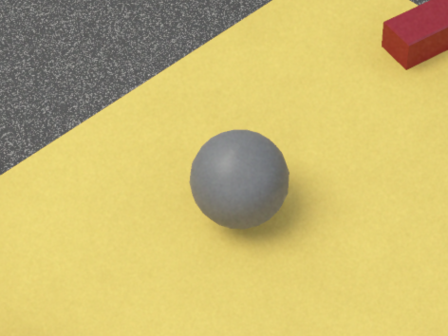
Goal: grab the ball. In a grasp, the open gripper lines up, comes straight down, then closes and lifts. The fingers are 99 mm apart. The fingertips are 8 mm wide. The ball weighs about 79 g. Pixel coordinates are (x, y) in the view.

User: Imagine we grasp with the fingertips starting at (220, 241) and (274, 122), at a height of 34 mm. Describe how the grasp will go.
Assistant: It's held firmly, and lifts cleanly.
